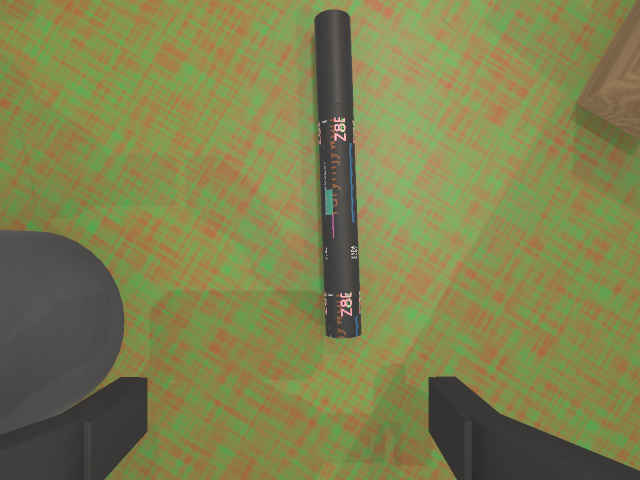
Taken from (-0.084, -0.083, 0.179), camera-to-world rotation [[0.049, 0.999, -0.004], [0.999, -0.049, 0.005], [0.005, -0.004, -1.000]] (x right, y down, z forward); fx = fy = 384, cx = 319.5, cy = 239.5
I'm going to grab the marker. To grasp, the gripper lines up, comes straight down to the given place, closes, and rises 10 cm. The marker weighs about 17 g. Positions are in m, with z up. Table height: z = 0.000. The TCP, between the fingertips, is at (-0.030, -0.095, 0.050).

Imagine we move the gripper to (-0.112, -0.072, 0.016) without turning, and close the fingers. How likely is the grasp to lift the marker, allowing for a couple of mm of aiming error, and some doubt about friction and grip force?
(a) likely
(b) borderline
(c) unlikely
c
